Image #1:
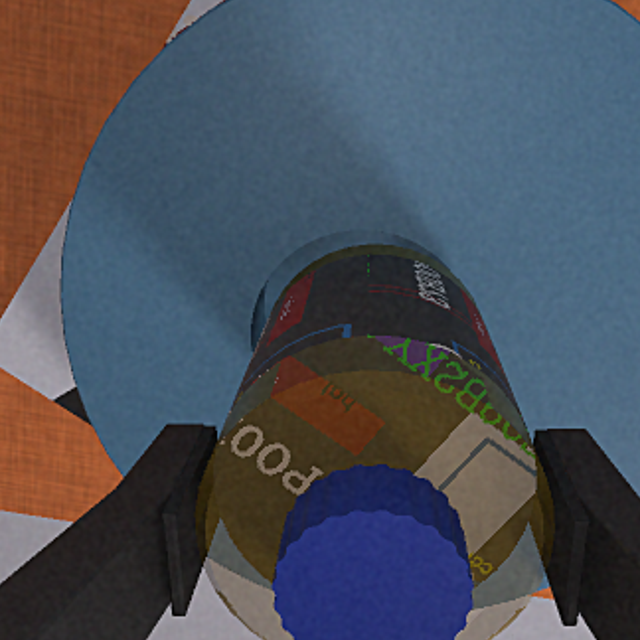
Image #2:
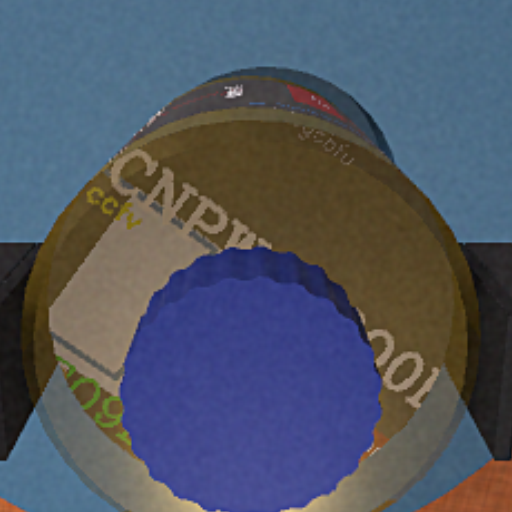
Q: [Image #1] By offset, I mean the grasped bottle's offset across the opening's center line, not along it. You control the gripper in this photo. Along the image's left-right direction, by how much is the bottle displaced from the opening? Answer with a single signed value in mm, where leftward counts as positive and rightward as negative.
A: -3.3 mm
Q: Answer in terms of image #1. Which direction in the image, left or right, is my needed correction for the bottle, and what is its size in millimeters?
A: Left, 3.3 mm
